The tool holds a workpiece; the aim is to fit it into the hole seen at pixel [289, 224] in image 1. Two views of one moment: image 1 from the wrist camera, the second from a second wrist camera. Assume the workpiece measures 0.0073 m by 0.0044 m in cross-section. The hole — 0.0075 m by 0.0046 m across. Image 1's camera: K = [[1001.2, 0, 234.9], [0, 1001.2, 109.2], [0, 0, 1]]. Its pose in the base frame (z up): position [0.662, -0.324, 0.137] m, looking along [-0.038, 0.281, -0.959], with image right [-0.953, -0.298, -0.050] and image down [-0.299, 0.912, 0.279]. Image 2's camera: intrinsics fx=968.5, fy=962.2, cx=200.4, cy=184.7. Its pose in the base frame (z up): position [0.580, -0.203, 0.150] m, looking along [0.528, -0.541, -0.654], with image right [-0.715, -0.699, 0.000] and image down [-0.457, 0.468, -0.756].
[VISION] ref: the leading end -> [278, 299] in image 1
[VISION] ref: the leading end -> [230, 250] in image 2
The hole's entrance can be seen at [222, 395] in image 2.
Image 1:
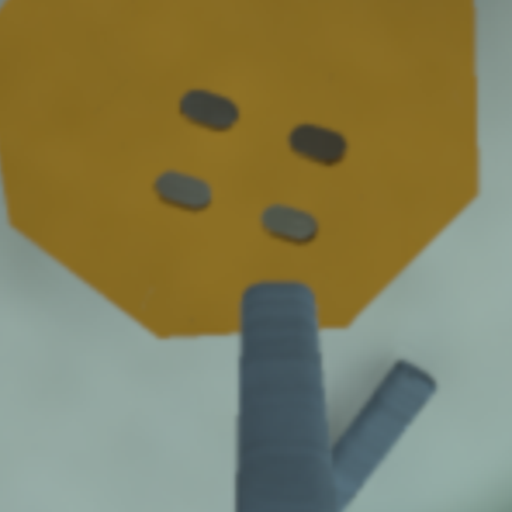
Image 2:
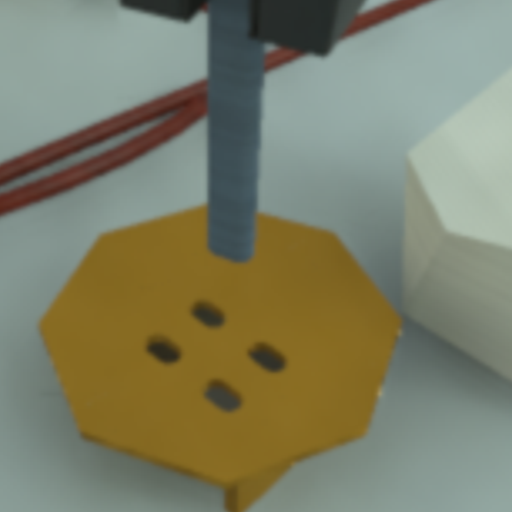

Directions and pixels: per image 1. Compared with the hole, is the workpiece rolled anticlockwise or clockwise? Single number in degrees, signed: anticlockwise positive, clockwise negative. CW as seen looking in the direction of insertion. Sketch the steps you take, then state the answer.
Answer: Across its leading end, its midline runs from [246, 300] to [310, 299]
Matched to the hole, that would run from [247, 290] to [308, 308]
So it's rolled about 19° anticlockwise
=> +19
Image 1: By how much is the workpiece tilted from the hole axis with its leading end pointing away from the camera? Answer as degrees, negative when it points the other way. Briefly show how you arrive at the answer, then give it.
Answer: If it were straight, the workpiece would be seen about 27° from end-on
It's seen about 31° from end-on
Its rear end leans 31 - 27 = 4° further from the camera, so its leading end points nearer to the camera
=> -4
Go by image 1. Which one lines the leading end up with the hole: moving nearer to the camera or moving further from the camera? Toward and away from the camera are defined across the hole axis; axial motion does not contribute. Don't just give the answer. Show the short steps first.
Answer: Image 1: leading end at [278, 299], hole at [289, 224]
Image 2: leading end at [230, 250], hole at [222, 395]
Let g be the gap along the axis, d the offset away from image 1's camera, and s the offset to the right in image 1
s ≈ -1.2 mm
In image 1 it looks 7.3 mm out along the axis: 0.39 g + 0.92 d + 0.01 s = 7.3
In image 2 it looks 21.3 mm out along the axis: 0.6 g - 0.73 d - 0.33 s = 21.3
Solving: g = 29.4 mm, d = -4.5 mm
=> Further
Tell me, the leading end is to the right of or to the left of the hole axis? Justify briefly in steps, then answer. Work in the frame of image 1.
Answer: Leading end at [278, 299], hole at [289, 224]
Gap along the axis ≈ 29.5 mm
Pushed straight in, it lands at [280, 192]
Its miss has a component of 9.4 px to the left
Scale that way ≈ 7.87 px/mm
Offset = 9.4 / 7.87 = 1.2 mm
=> Left
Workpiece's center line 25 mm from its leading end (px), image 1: [284, 472]
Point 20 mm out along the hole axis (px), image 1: [289, 296]
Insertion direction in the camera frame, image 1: [0.05, -0.28, 0.96]
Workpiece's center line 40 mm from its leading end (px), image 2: [237, 33]
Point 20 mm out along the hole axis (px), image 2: [224, 315]
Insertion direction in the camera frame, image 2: [0.00, 0.76, 0.65]
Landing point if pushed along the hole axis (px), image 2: [227, 373]
